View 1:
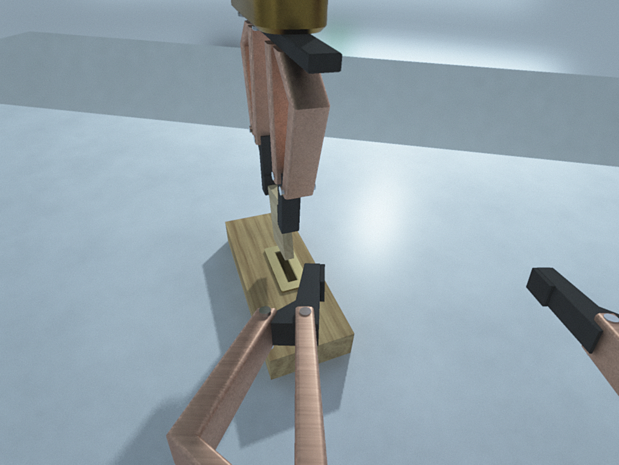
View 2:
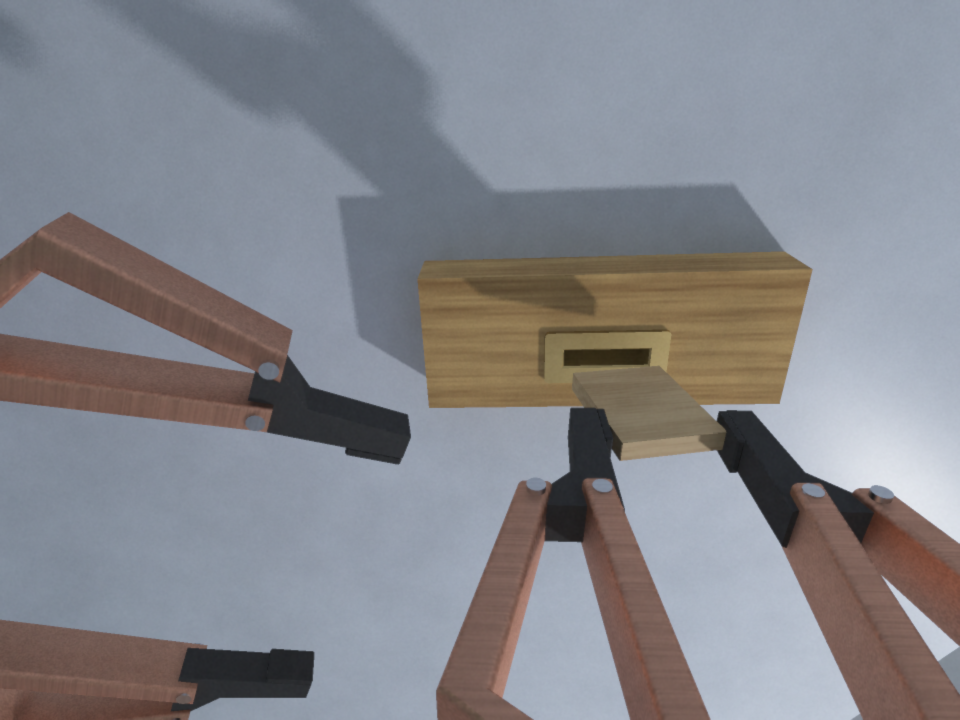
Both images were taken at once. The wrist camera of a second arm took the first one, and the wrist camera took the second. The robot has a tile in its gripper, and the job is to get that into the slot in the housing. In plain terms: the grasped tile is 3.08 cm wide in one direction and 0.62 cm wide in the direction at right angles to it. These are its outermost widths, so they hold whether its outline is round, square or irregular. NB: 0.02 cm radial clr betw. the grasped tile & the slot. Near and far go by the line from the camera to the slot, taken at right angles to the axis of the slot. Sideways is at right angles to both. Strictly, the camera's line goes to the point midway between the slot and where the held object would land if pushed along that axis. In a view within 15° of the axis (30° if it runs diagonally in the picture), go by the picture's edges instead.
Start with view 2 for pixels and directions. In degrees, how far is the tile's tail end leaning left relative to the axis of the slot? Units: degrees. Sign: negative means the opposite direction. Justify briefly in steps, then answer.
Leading end at (615, 377)
30 mm back along its center line: (655, 424)
If it were straight, that would be at (634, 426)
The difference has a component of 20.5 px right
At about 3.5 px/mm, that's 20.5 / 3.5 = 5.9 mm
Its tail end leans asin(5.9 / 30) = 11° that way, so its leading end points left
So: -11

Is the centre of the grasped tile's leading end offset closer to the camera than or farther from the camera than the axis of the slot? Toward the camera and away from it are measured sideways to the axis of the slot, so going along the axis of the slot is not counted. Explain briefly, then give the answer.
View 2: leading end at (615, 377), slot at (606, 358)
View 1: leading end at (283, 248), slot at (286, 265)
Let g be the gap along the axis, d the offset away from view 2's camera, and s the offset to the right in view 2
s ≈ 0.7 mm
In view 2 it looks 7.1 mm out along the axis: 0.49 g + 0.87 d = 7.1
In view 1 it looks 11.9 mm out along the axis: 0.71 g + 0.44 d + 0.55 s = 11.9
Solving: g = 17.1 mm, d = -1.5 mm
So: closer

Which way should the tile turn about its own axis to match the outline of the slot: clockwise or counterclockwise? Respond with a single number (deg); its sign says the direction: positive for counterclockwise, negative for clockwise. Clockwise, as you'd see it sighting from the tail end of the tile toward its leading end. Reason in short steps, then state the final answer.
Across its leading end, its midline runs from (572, 380) to (657, 373)
Matched to the slot, that would run from (572, 382) to (658, 371)
So it's rolled about 2° clockwise
So: 2

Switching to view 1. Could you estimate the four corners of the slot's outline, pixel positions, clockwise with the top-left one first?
(275, 252), (283, 250), (297, 279), (288, 281)

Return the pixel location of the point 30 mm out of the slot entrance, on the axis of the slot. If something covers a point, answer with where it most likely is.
(285, 233)

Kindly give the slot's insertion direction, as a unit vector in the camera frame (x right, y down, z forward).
[-0.04, 0.77, 0.64]

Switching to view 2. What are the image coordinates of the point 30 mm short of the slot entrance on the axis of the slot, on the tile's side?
(622, 400)

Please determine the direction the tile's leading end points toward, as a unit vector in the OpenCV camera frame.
[-0.17, -0.44, 0.88]

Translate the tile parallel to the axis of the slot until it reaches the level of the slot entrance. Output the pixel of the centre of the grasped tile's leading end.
(607, 354)

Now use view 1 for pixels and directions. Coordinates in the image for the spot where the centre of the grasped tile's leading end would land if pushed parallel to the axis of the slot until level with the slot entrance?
(283, 265)
